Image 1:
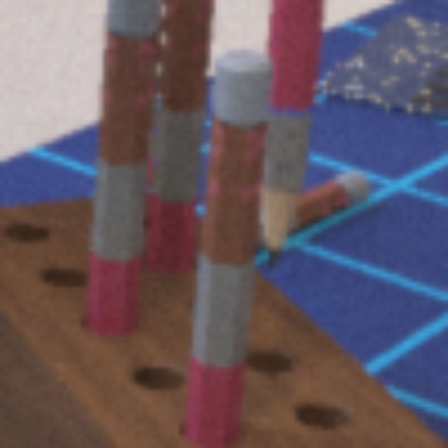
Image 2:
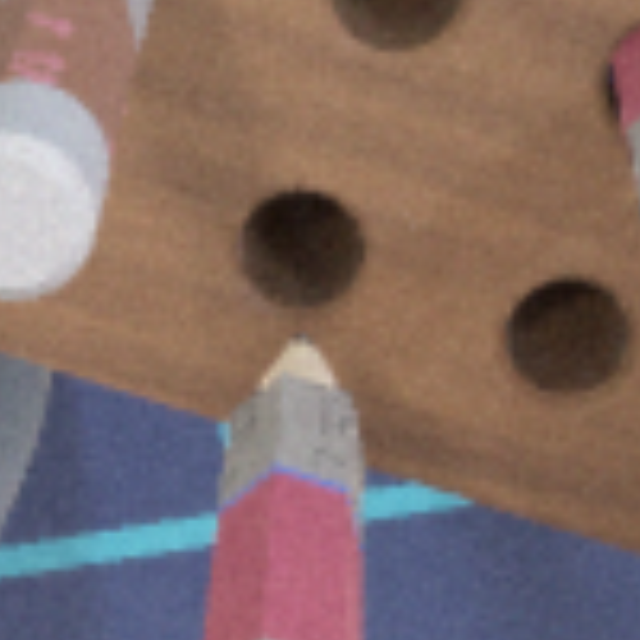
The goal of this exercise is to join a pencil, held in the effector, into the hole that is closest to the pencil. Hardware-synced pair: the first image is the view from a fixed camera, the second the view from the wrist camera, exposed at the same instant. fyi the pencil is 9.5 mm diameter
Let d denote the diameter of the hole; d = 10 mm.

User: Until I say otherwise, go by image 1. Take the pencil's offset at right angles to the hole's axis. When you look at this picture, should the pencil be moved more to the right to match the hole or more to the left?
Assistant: right
